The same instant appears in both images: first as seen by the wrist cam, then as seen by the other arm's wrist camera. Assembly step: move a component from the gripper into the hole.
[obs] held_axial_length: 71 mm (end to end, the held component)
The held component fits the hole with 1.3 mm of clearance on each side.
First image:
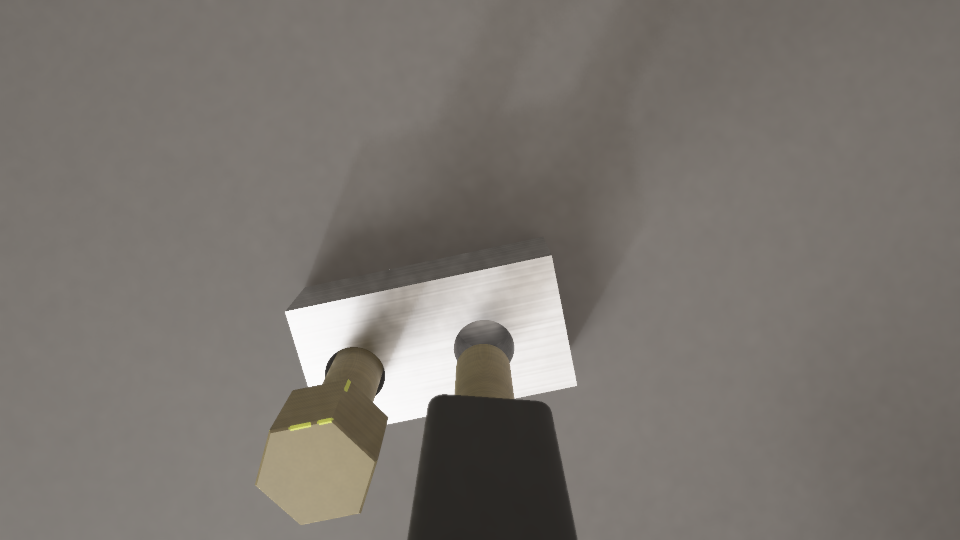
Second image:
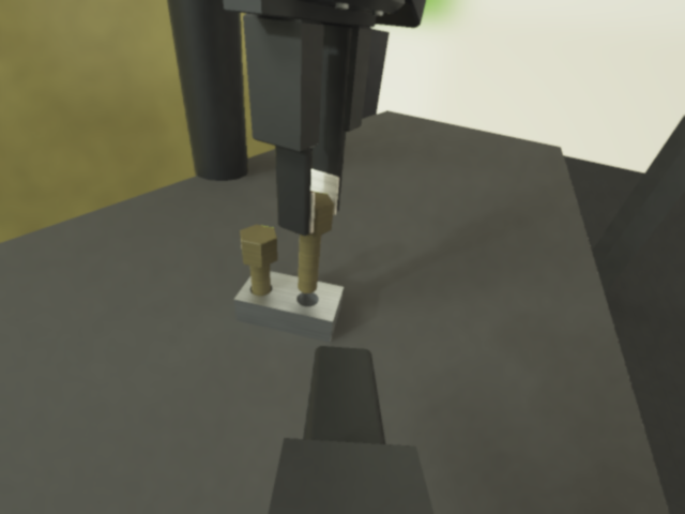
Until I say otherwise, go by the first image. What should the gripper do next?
It's lined up and straight, so guide it straight in.
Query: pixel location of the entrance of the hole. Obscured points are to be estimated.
(484, 348)
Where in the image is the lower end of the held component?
(483, 369)
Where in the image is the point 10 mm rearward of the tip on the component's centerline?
(483, 385)
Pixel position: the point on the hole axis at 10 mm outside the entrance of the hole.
(484, 362)
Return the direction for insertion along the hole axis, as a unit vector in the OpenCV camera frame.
[-0.01, -0.26, 0.97]
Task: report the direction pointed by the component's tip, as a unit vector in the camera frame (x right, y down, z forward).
[-0.01, -0.26, 0.97]
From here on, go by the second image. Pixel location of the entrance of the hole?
(307, 298)
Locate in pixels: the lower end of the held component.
(307, 287)
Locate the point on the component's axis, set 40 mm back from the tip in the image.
(310, 241)
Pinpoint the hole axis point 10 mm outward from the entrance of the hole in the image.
(308, 289)
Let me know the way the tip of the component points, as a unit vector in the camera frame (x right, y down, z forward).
[-0.11, 0.81, 0.57]
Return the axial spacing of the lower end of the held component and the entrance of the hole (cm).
1.24 cm
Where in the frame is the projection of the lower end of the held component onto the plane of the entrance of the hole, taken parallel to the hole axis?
(306, 299)
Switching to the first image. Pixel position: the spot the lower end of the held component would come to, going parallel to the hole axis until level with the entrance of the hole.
(482, 351)
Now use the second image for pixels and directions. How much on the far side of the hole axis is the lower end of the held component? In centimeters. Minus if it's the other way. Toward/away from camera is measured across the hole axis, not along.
-0.05
